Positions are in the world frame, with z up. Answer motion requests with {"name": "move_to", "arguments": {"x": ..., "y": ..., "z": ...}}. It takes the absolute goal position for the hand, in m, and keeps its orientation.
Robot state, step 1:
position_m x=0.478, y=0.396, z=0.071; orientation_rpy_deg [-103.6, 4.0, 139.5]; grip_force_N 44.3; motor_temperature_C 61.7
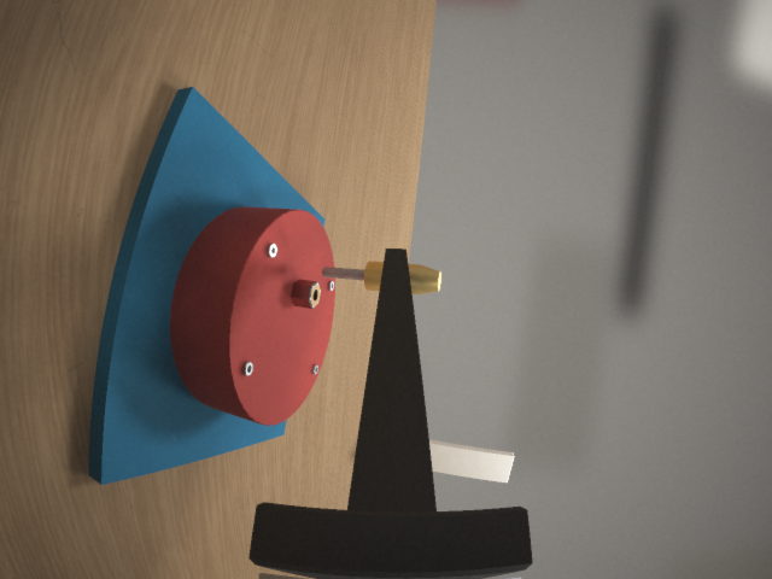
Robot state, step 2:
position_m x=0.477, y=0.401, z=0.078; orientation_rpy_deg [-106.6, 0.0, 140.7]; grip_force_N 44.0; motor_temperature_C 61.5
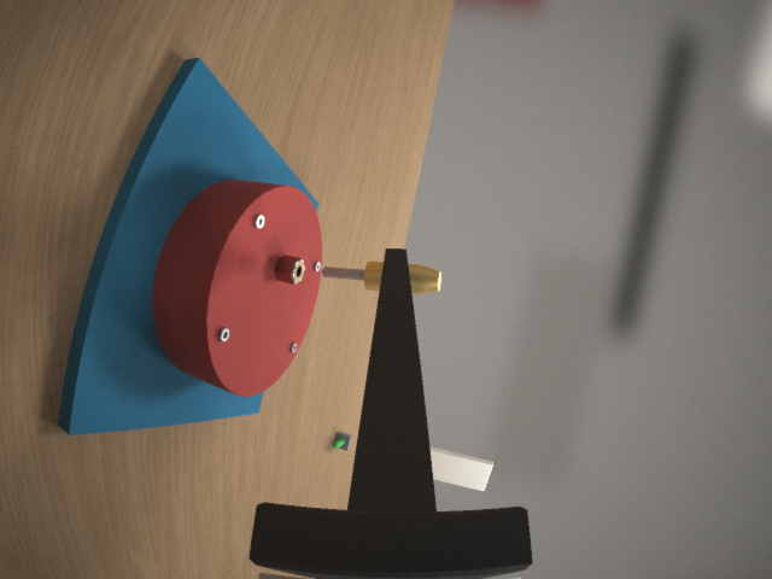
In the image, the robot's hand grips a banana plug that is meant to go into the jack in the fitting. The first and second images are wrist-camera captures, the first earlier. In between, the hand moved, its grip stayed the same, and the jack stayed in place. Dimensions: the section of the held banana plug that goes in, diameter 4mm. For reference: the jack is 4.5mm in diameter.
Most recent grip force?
44.0 N
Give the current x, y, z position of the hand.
x=0.477, y=0.401, z=0.078
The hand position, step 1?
x=0.478, y=0.396, z=0.071
